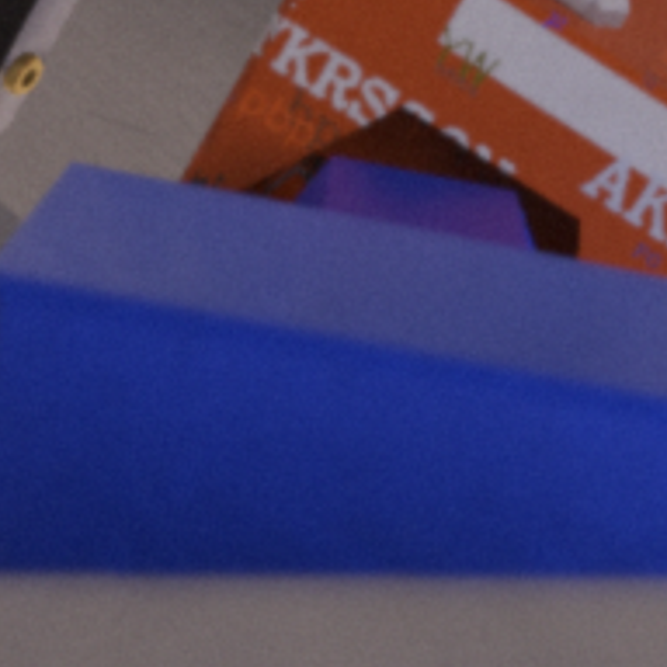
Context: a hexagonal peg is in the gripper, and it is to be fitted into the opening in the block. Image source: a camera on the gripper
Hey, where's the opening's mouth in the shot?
x=399, y=311
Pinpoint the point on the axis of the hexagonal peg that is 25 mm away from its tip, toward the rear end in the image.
x=394, y=400
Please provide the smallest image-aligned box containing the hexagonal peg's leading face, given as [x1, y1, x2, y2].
[222, 160, 564, 487]
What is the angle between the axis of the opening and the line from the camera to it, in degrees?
16
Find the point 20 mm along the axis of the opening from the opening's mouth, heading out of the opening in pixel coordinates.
x=356, y=364
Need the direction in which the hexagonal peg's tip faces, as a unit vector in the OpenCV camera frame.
[-0.07, -0.30, 0.95]
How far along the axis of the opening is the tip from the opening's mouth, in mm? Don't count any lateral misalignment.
5.0 mm
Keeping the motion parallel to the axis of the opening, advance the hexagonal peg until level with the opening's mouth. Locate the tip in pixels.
x=404, y=314
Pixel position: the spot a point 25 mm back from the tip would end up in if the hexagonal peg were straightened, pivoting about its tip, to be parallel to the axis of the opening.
x=338, y=399
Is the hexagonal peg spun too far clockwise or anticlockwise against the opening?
anticlockwise
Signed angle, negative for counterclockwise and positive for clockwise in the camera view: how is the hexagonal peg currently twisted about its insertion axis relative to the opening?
-20°
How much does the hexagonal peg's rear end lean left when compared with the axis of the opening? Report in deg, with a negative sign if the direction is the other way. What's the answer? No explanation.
-10
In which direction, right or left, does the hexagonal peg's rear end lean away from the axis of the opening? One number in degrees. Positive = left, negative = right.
-10
